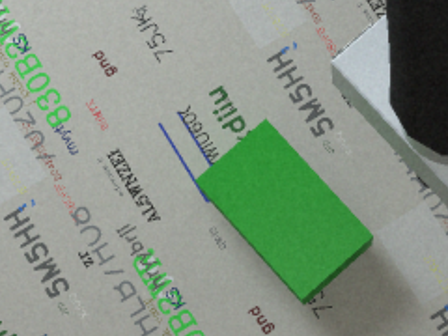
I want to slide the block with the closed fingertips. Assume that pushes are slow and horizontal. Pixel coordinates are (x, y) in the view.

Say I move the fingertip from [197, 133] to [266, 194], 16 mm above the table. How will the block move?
It slides along with almost no turn.
